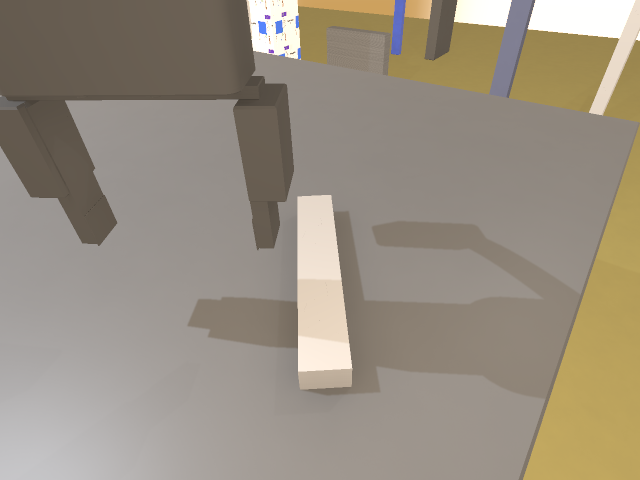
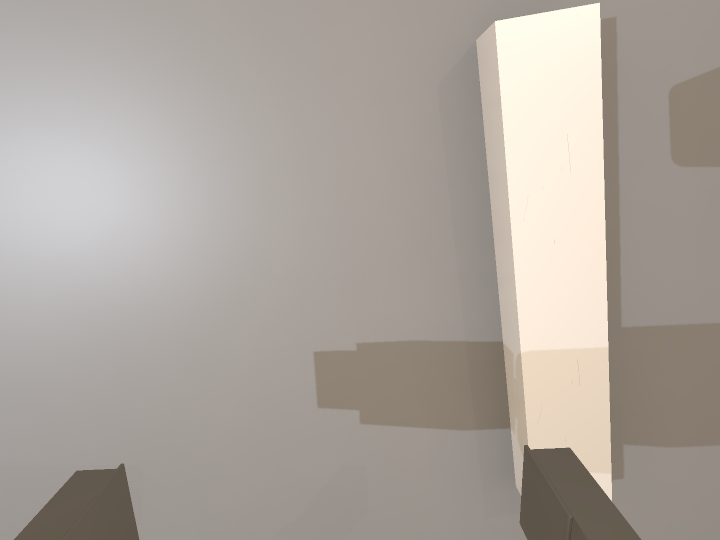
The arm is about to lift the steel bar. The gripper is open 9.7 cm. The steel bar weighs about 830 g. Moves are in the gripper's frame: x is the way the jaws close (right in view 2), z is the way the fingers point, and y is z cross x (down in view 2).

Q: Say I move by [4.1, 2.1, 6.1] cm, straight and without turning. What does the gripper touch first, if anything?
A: The steel bar
